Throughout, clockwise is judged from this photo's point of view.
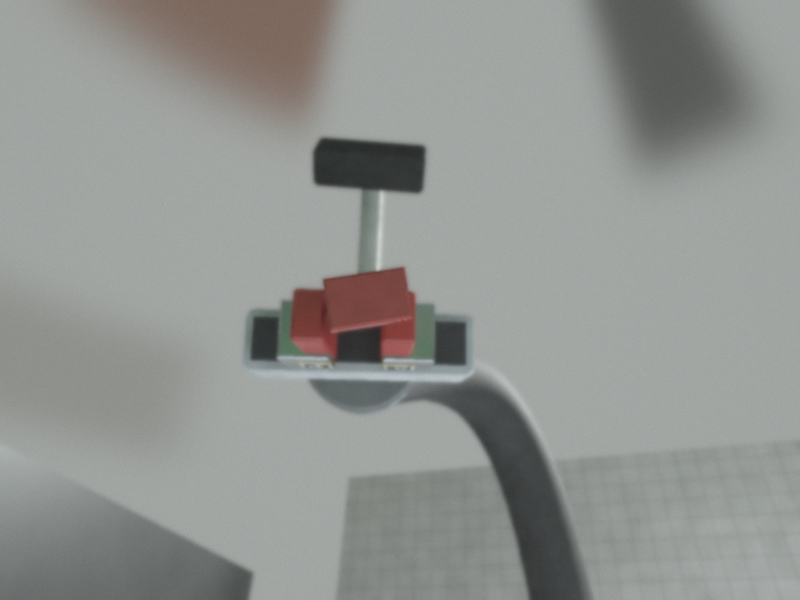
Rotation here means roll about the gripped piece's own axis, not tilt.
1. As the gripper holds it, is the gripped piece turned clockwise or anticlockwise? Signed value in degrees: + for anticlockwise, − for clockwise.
10.7
